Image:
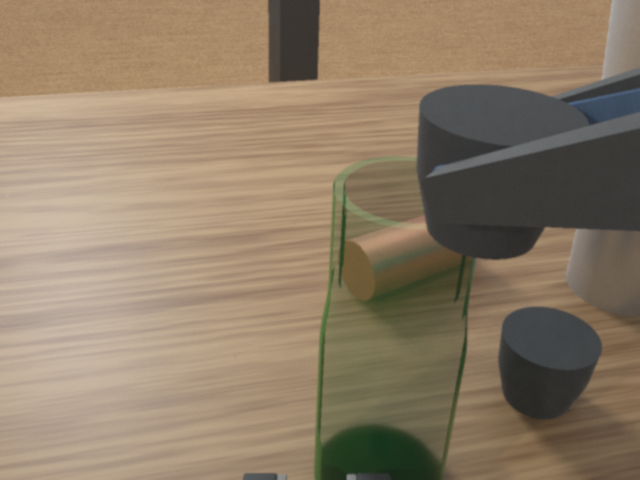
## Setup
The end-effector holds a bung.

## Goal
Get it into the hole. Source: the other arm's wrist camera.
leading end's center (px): [480, 230]
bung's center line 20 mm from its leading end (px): [498, 136]
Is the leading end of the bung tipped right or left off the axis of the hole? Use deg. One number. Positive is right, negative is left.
0
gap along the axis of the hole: 0.3 mm
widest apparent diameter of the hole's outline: 132 px
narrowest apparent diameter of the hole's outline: 62 px
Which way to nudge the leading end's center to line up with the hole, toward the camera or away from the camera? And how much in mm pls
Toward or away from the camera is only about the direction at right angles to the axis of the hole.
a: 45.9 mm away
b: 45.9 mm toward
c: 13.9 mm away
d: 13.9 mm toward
c
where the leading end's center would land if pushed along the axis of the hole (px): [480, 231]
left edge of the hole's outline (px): [344, 181]
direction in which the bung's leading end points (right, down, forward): [-0.04, 0.85, 0.52]
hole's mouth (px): [409, 189]
